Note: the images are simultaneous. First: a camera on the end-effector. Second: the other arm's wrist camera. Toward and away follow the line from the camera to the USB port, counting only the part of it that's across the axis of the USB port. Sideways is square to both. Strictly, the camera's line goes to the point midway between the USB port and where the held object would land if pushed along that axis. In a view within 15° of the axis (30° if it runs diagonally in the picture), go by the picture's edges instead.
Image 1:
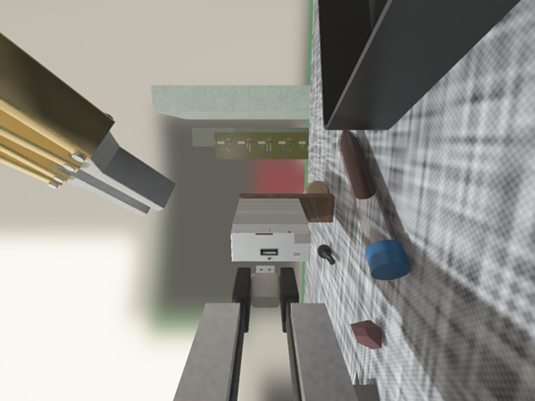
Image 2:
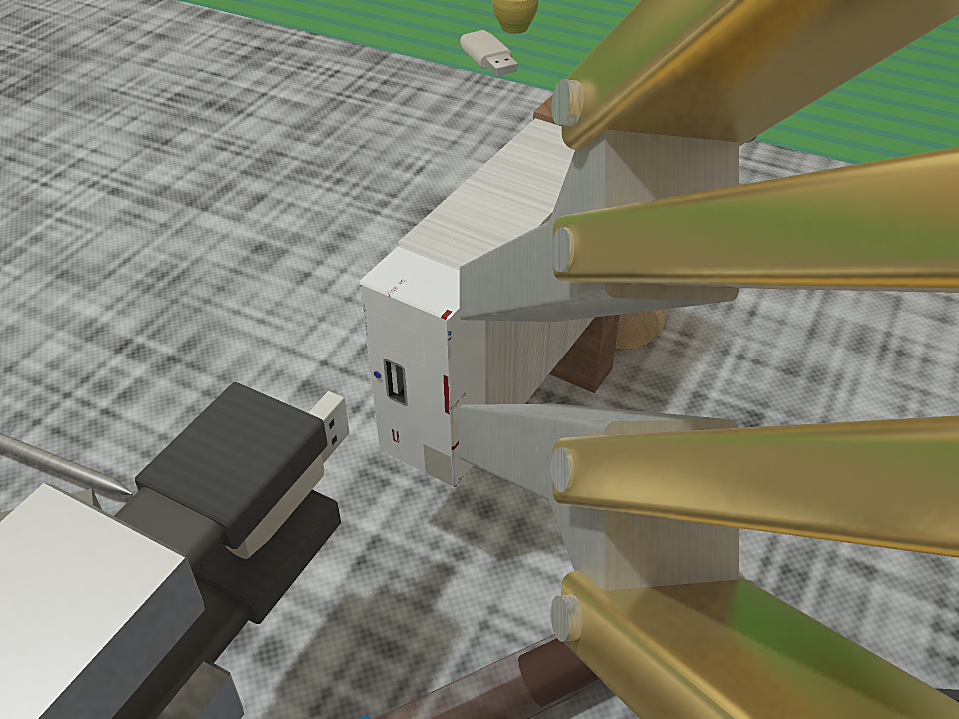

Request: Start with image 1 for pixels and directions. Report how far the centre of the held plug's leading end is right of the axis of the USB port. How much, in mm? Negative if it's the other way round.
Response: -2.9
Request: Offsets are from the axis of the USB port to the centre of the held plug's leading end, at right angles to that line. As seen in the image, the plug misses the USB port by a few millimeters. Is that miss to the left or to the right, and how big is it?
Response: To the left, 2.9 mm
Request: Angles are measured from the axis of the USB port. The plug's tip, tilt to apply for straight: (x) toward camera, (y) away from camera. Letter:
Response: x
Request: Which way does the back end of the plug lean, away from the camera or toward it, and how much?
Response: Toward the camera, 3 degrees.
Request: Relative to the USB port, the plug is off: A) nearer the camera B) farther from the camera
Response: B
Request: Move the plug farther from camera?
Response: No
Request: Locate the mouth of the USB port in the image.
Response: [269, 252]
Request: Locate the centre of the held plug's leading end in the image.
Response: [265, 268]
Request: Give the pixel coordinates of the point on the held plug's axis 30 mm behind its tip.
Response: [265, 294]
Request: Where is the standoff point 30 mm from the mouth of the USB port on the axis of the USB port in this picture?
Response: [269, 275]
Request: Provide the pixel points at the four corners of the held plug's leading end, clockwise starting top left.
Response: [256, 265], [274, 265], [274, 271], [256, 271]
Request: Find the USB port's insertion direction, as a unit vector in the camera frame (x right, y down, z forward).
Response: [0.00, -0.29, 0.96]
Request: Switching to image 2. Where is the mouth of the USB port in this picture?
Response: [395, 382]
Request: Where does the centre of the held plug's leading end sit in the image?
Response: [339, 412]
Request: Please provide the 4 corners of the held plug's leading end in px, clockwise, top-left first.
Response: [328, 390], [344, 397], [350, 433], [333, 426]
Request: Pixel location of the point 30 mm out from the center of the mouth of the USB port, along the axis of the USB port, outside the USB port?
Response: [315, 466]
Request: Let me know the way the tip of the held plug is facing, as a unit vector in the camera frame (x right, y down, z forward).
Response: [0.48, -0.61, 0.63]
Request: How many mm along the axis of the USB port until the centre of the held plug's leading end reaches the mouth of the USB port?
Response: 16.4 mm
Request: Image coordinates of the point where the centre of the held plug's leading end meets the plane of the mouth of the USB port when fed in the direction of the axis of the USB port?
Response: [382, 368]
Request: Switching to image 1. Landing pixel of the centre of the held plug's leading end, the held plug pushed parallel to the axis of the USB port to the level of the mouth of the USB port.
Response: [265, 256]
